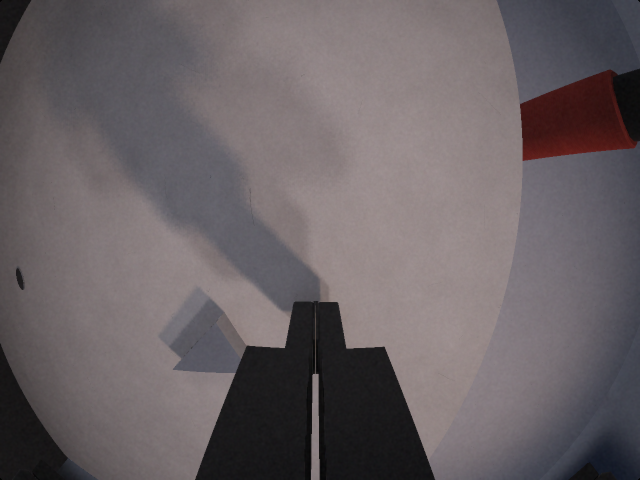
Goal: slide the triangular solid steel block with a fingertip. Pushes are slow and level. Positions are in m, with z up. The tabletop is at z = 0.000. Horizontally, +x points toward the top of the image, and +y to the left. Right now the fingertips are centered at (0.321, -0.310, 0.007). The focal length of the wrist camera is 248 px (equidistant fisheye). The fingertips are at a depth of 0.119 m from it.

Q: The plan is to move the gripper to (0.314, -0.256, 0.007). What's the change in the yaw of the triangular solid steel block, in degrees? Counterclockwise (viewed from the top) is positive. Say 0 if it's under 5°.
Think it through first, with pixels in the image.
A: The push goes from (315, 316) to (214, 325).
In the image, it goes mostly left.
The center of mass is at (214, 351).
The push's line passes above the center of mass.
Pushing left, above the center of mass, turns it counterclockwise.
Answer: 36

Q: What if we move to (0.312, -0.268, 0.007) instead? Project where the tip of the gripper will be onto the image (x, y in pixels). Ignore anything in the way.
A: (235, 330)

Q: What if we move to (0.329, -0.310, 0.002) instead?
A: (315, 299)

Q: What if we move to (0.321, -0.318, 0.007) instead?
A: (331, 316)

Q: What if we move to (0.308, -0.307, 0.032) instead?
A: (307, 368)
